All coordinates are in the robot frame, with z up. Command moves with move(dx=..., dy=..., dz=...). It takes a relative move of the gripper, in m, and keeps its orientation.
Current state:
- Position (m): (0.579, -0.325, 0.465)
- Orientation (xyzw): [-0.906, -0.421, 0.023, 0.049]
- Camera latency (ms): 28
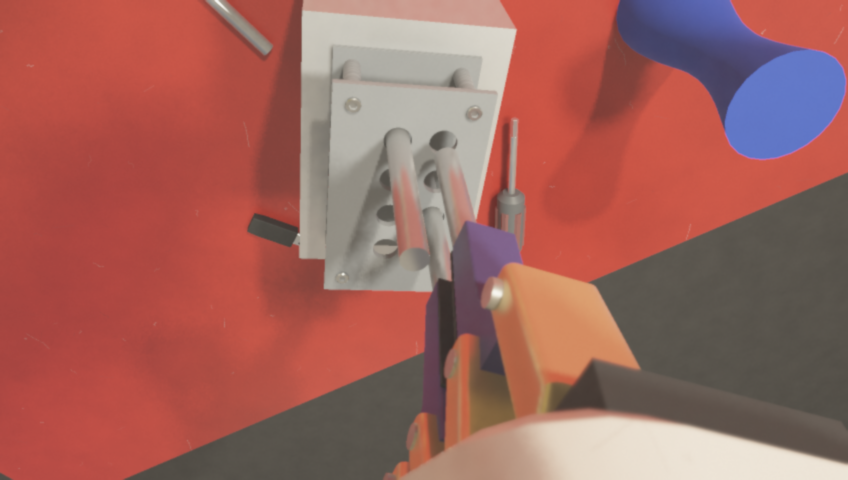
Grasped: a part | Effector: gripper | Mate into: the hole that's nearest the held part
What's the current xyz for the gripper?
(0.579, -0.325, 0.465)
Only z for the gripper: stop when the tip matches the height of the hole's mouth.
move(dx=0.000, dy=0.000, dz=-0.008)
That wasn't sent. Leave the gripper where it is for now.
move(dx=0.000, dy=0.000, dz=0.000)
